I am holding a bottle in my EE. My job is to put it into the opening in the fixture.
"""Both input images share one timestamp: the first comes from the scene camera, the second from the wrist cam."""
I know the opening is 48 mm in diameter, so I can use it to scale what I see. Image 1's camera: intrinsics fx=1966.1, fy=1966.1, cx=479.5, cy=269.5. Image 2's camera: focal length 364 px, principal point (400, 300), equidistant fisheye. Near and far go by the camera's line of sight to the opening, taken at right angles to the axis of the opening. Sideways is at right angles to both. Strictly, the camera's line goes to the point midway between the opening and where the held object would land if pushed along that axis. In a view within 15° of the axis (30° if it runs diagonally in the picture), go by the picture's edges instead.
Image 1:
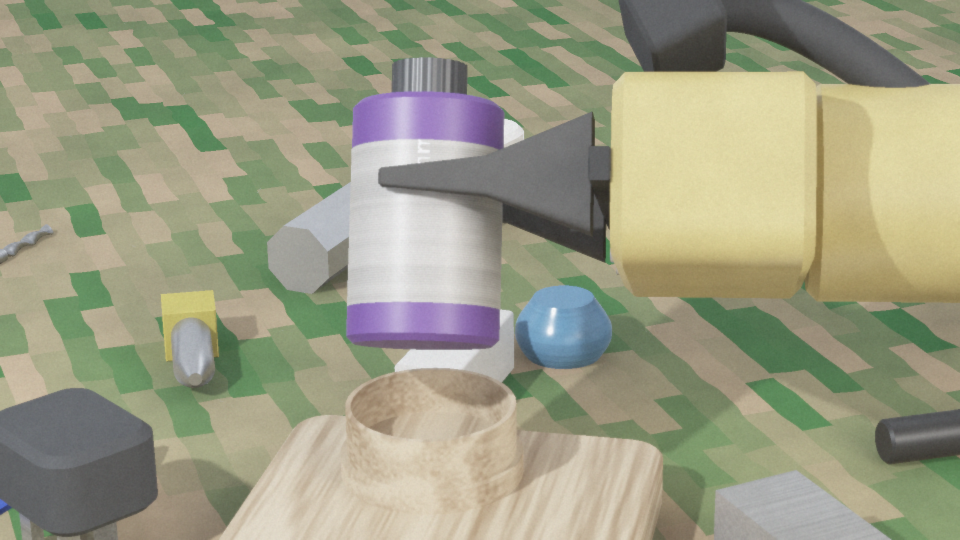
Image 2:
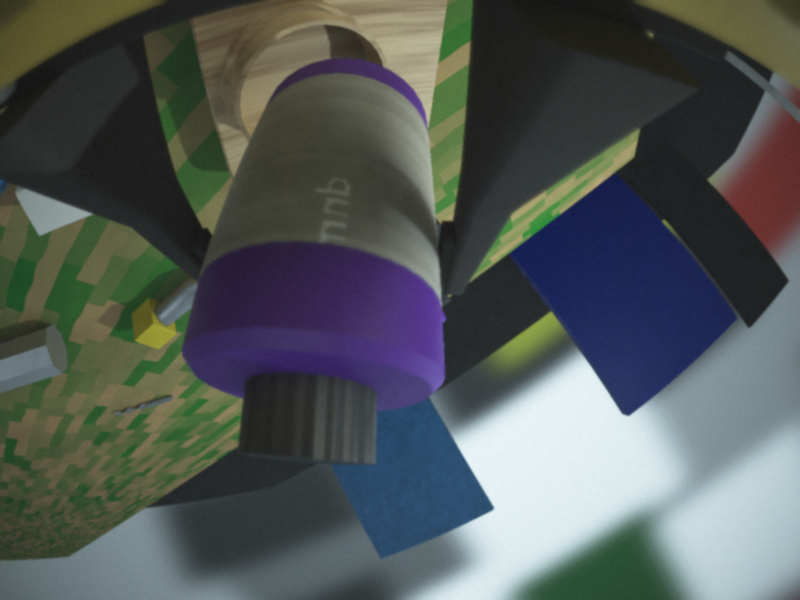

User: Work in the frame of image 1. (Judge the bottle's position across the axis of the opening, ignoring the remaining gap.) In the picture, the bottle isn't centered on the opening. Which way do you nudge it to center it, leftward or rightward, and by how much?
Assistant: Rightward, 2 mm

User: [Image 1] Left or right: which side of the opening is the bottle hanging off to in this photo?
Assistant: left

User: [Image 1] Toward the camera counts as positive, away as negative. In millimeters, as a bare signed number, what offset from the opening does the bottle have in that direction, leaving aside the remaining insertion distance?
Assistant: 2

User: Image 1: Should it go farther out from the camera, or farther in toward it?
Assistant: Farther out from the camera, 2 mm.

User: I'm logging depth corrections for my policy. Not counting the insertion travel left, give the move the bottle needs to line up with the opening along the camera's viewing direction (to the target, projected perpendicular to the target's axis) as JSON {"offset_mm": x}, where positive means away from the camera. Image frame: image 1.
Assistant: {"offset_mm": 2}

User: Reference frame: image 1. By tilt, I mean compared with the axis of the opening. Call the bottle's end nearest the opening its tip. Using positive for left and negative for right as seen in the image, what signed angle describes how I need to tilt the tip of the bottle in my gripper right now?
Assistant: -3°

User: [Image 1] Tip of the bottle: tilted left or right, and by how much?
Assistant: Left by 3°

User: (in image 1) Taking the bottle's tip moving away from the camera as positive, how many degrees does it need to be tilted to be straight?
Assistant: 28°
